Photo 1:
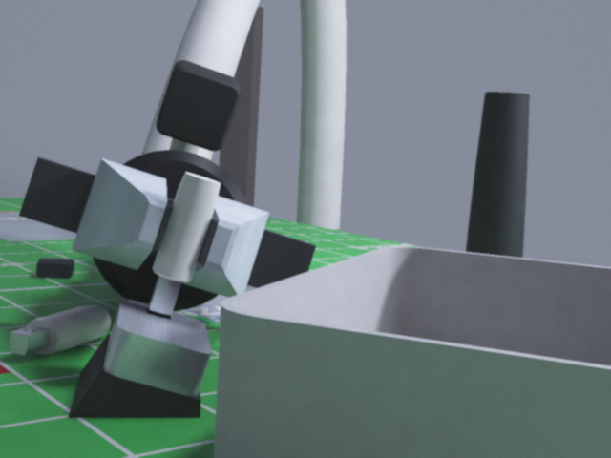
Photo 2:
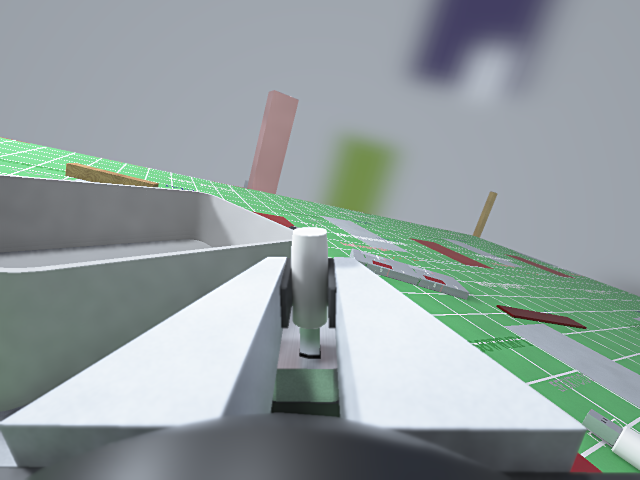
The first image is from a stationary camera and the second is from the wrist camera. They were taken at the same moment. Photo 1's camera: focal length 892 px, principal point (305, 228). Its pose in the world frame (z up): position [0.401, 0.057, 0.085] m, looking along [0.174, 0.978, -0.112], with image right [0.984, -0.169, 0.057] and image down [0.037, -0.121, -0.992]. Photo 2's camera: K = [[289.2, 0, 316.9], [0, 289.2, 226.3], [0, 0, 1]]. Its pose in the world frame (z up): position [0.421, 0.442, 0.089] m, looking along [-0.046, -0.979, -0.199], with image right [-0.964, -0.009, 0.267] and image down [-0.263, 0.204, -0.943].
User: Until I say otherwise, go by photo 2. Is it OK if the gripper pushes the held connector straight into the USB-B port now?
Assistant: Yes. It's lined up and straight, so guide it straight in.

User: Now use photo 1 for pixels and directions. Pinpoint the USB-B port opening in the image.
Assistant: (158, 313)

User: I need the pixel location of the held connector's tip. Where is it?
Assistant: (159, 310)

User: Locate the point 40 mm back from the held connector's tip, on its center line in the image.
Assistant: (197, 193)

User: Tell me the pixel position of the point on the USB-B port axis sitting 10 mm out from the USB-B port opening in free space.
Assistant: (168, 284)

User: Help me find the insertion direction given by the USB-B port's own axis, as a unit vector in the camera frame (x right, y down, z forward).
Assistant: [-0.32, 0.95, 0.06]

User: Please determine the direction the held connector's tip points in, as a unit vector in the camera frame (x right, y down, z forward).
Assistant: [-0.31, 0.95, 0.06]

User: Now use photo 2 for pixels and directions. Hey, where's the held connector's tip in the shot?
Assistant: (310, 348)

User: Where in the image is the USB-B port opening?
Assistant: (310, 351)

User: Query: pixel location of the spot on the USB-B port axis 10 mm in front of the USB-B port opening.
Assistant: (309, 327)

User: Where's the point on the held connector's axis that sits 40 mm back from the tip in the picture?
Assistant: (309, 246)

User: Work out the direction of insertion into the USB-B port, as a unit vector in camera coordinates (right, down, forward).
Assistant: [0.00, 0.98, 0.20]

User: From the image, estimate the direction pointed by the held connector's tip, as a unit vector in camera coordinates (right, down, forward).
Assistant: [0.00, 0.98, 0.20]

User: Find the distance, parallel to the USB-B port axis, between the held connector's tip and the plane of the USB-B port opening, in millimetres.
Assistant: 1 mm

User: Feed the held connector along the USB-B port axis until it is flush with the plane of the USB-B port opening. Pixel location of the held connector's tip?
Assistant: (310, 350)

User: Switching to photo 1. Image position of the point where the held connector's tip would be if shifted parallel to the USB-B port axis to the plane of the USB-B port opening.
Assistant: (158, 314)
